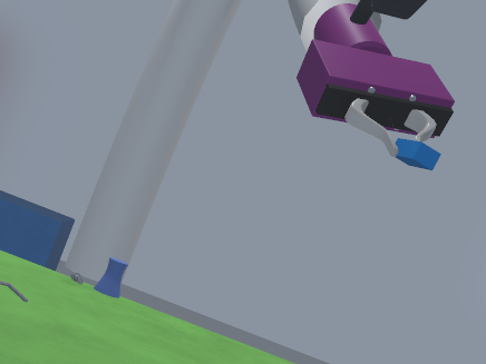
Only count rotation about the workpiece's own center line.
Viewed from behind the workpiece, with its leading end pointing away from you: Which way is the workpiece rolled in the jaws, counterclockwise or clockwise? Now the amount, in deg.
18.6° counterclockwise
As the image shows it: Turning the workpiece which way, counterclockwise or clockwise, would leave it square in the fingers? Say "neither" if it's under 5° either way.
Counterclockwise
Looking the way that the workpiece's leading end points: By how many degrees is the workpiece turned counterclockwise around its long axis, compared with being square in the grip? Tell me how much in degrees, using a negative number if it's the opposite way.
18.6
